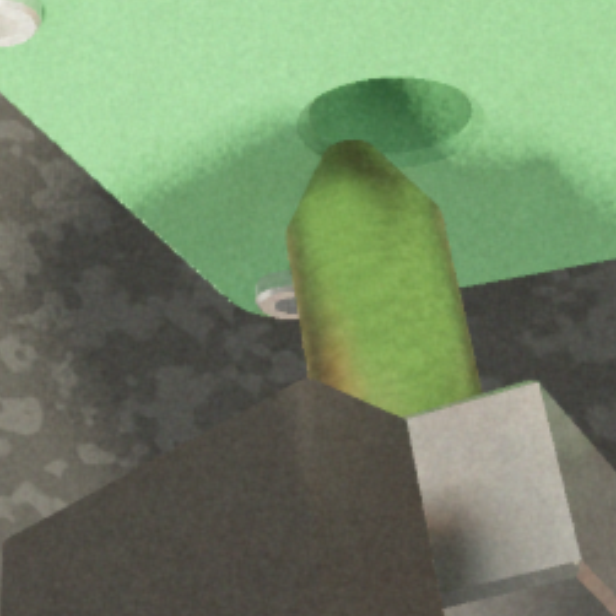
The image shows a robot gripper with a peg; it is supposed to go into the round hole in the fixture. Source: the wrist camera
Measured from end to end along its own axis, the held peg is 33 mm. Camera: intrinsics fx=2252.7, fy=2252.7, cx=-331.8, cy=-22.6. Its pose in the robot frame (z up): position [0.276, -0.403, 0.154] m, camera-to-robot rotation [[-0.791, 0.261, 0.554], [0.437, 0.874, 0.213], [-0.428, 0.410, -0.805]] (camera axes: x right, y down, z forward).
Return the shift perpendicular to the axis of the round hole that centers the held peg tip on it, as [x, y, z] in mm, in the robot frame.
[-3.2, -1.4, 0.9]
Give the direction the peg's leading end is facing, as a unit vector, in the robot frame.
[0.13, -0.52, -0.85]
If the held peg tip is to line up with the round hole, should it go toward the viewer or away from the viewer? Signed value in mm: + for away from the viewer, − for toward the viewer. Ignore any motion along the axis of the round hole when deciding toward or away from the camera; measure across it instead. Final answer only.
-2.7
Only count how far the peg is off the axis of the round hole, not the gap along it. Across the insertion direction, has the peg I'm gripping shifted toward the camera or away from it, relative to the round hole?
It has shifted away from the camera.
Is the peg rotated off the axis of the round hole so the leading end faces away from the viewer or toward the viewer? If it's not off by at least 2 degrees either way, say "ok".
away
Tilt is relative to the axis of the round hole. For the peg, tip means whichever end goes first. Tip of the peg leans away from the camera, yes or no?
Yes
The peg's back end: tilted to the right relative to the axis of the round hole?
yes
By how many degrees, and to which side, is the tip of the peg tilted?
6° to the left
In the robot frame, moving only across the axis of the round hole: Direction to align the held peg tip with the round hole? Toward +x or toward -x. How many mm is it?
-x, 3.2 mm
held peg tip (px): [349, 154]
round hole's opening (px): [390, 124]
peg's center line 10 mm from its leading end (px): [377, 298]
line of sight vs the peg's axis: 56 degrees
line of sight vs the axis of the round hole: 60 degrees
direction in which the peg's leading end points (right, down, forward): [0.03, -0.77, 0.64]
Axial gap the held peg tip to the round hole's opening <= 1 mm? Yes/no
yes
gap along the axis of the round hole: 0.4 mm
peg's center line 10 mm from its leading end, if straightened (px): [358, 306]
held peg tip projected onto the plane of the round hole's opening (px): [349, 149]
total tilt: 8 degrees
